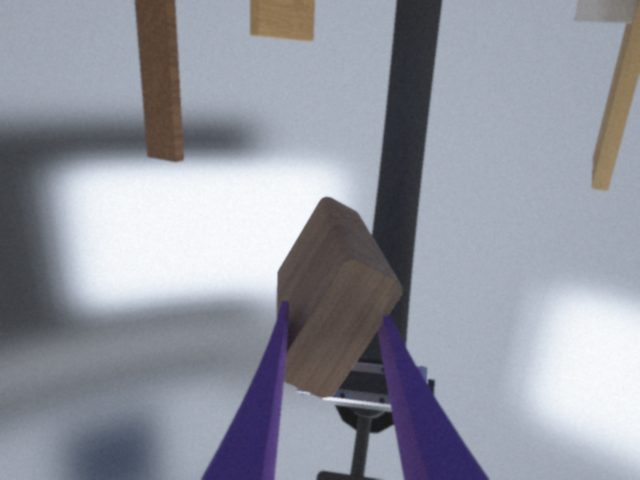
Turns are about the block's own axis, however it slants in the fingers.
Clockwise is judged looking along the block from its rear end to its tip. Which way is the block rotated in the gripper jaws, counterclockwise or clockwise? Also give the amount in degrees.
30 degrees clockwise
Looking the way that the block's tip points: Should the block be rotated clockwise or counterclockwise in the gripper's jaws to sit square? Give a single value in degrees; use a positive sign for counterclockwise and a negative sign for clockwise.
+30
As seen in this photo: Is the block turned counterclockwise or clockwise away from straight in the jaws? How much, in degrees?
30 degrees clockwise
